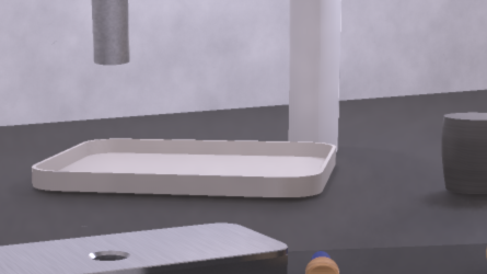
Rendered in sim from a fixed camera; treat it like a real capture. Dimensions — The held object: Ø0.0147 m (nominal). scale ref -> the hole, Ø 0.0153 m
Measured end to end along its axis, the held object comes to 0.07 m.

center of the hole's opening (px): (109, 255)
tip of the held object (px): (111, 61)
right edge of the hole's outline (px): (127, 255)
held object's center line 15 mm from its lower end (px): (110, 24)
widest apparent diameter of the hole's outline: 36 px
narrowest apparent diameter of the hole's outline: 9 px
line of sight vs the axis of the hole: 76°
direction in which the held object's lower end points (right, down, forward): [0.02, 0.92, 0.40]
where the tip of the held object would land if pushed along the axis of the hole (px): (116, 254)
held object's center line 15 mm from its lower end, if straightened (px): (110, 23)
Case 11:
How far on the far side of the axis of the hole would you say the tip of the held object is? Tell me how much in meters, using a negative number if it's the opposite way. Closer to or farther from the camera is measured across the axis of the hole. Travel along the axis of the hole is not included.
0.0012
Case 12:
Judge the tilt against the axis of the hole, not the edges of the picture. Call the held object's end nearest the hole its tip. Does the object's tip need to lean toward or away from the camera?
It needs to lean toward the camera.
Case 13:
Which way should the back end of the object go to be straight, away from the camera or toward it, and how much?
Away from the camera, 8 degrees.
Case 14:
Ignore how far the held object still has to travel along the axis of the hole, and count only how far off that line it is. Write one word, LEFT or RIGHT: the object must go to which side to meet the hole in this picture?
LEFT
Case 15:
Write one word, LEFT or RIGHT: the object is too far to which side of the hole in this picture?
RIGHT
